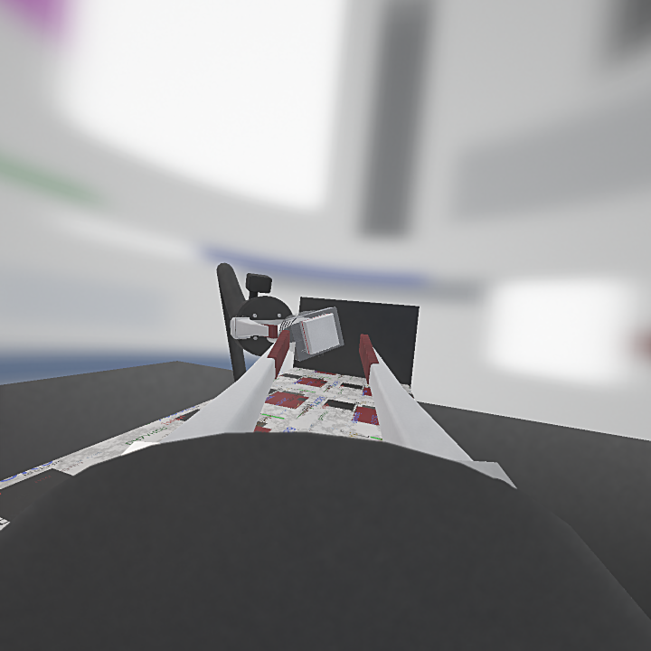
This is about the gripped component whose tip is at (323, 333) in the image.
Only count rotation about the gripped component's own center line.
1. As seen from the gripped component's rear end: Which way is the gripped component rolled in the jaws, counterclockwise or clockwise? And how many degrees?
13 degrees clockwise
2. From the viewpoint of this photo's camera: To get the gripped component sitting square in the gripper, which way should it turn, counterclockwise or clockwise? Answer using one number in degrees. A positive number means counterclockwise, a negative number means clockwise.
-13
